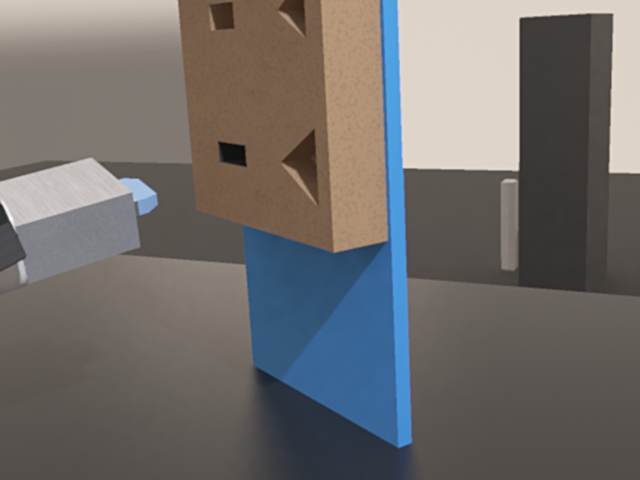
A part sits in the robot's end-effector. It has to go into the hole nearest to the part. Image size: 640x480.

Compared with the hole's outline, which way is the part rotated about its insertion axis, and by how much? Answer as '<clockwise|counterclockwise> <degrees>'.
clockwise 14.6
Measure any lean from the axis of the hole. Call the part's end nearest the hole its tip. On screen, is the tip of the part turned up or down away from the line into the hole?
up
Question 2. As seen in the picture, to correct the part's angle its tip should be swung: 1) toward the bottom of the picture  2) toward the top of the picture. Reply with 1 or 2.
1
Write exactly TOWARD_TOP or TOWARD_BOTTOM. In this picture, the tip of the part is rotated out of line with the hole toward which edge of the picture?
TOWARD_TOP
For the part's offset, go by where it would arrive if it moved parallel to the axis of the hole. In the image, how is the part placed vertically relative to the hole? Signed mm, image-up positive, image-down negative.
-8 mm
